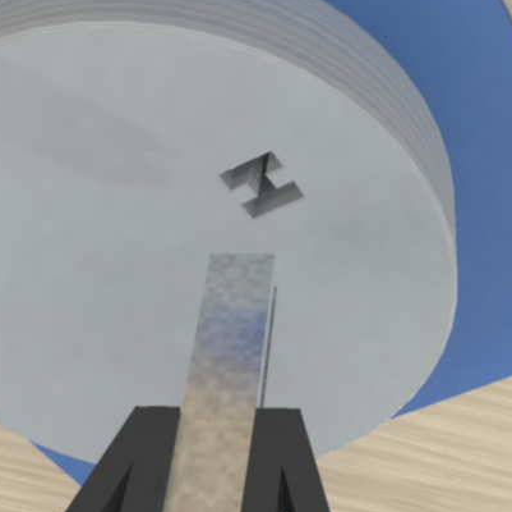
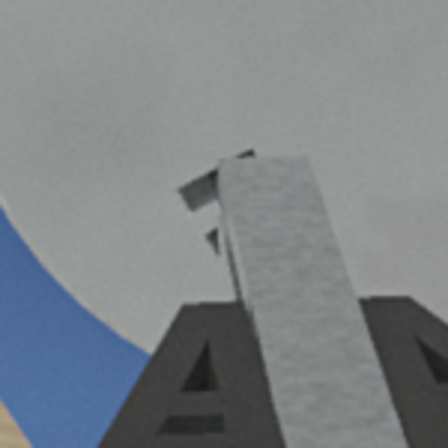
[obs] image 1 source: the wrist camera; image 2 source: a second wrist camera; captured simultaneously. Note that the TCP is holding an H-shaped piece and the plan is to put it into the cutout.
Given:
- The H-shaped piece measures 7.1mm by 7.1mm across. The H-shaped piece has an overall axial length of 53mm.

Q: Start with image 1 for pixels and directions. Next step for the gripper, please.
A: Roll the H-shaped piece 29° counterclockwise, as seen from its back end. Shift the H-shaped piece 0.48 cm to the near side. Then guide it straight in.
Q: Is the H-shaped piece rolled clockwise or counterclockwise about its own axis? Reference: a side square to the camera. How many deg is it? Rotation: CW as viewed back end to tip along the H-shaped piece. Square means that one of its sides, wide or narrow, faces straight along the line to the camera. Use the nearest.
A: Counterclockwise, 11°
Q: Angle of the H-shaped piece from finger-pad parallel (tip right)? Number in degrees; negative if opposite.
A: 0
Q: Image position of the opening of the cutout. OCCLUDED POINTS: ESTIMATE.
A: [261, 187]
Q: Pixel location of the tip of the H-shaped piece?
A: [245, 278]
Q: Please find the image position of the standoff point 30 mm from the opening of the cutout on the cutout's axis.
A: [233, 370]
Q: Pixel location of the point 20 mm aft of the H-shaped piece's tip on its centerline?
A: [226, 407]
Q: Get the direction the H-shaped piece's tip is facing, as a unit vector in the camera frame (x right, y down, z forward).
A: [-0.01, -0.70, 0.72]
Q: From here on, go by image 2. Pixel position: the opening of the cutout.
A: [235, 204]
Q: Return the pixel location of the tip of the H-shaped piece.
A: [262, 198]
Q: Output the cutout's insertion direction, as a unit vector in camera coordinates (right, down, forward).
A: [-0.02, -0.37, 0.93]
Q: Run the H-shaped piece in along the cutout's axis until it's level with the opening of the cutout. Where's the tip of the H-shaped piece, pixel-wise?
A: [249, 152]
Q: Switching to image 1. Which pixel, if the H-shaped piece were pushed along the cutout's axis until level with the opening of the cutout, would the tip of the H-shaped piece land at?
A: [254, 218]
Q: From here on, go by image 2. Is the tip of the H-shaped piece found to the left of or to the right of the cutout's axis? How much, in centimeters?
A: Right, 0.23 cm
